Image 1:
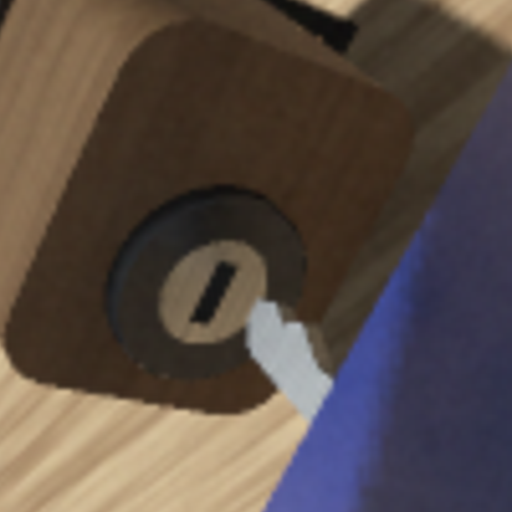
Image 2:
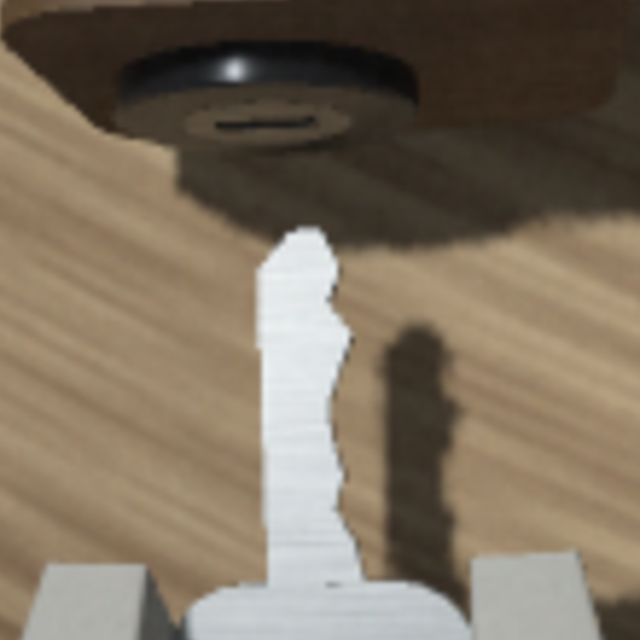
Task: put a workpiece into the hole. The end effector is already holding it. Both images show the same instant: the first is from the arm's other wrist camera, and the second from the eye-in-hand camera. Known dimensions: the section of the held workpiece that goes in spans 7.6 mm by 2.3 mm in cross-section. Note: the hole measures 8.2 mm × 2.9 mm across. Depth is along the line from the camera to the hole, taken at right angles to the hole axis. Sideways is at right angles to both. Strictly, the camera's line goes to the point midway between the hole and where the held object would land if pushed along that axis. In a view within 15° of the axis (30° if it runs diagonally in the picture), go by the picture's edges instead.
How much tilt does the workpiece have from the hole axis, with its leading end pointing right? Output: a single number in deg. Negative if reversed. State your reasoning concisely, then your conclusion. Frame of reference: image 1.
Leading end at (261, 310)
10 mm back along its center line: (303, 359)
If it were straight, that would be at (303, 359)
The difference has a component of 0.0 px right
At about 9.66 px/mm, that's 0.0 / 9.66 = 0.0 mm
Its rear end leans asin(0.0 / 10) = 0° that way
Answer: 0

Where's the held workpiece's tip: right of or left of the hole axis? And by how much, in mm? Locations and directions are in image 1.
2.7 mm right
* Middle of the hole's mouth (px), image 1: (214, 293)
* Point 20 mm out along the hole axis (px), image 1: (294, 388)
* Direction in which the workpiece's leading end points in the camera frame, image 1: [-0.49, -0.58, 0.65]
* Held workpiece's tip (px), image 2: (307, 233)
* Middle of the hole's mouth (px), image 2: (266, 123)
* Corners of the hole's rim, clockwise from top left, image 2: (213, 122), (315, 116), (320, 125), (220, 130)
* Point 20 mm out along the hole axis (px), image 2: (273, 373)
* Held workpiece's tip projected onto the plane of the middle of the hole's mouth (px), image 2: (304, 122)
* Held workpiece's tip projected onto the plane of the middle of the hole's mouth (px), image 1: (226, 271)
